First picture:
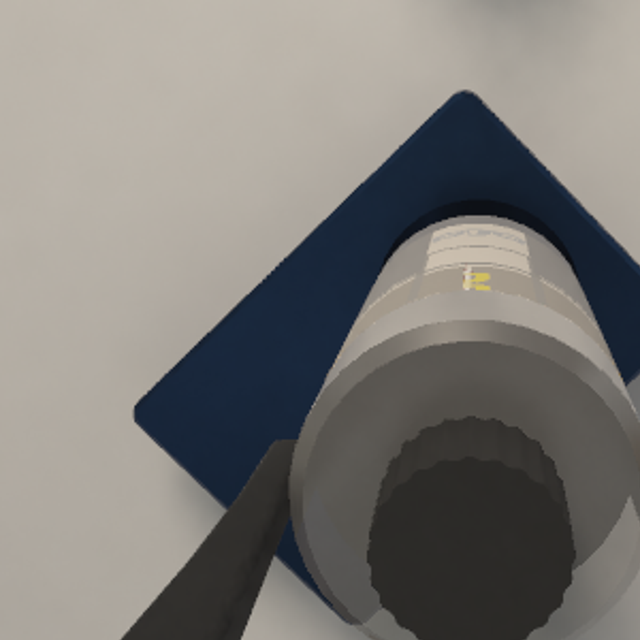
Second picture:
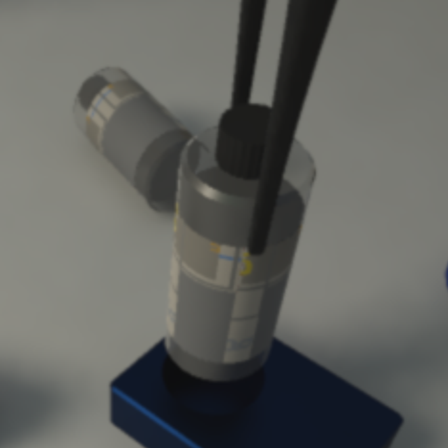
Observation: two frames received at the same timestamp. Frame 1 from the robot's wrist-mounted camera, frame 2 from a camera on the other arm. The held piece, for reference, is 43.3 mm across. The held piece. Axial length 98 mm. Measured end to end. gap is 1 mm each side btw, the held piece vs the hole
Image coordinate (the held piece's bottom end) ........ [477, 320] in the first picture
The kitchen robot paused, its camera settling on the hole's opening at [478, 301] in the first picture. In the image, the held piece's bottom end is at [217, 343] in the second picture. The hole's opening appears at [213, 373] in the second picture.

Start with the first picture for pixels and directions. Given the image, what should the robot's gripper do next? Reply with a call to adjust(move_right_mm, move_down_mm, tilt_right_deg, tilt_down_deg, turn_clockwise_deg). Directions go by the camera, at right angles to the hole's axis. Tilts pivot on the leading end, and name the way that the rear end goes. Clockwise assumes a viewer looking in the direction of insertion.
adjust(0.3, 0.7, 1, 0, 0)
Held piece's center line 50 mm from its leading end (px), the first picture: [475, 402]
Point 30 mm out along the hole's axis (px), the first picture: [479, 337]
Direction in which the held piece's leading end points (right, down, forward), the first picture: [0.01, -0.14, 0.99]
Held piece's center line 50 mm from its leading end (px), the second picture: [233, 248]
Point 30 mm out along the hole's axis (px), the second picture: [221, 324]
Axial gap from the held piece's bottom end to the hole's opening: 19.2 mm
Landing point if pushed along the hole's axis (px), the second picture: [212, 374]
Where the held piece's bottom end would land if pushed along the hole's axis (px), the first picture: [476, 298]
